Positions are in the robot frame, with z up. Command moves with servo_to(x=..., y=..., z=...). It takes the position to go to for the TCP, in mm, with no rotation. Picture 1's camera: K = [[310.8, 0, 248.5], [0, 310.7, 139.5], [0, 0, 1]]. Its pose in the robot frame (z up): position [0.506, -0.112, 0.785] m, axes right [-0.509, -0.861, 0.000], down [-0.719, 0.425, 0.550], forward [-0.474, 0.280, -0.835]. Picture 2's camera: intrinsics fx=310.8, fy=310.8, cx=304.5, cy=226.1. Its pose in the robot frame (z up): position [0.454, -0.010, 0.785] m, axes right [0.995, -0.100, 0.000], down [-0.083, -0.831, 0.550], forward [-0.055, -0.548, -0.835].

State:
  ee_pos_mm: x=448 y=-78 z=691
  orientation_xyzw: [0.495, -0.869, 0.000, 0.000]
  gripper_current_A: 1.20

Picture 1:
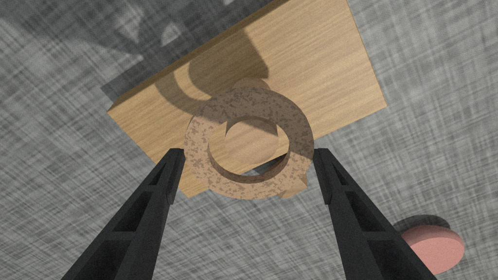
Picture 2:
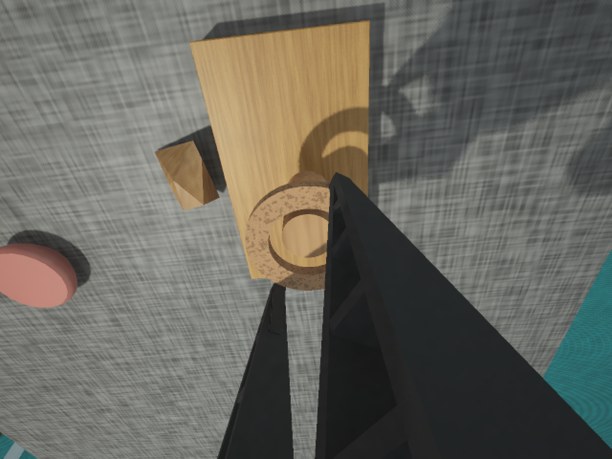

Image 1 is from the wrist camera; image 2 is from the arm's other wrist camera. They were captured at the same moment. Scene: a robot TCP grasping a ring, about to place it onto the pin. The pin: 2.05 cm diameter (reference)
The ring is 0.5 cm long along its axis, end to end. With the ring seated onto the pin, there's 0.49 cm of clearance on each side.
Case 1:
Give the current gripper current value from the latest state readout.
1.20 A

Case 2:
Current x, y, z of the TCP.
x=448 y=-78 z=691
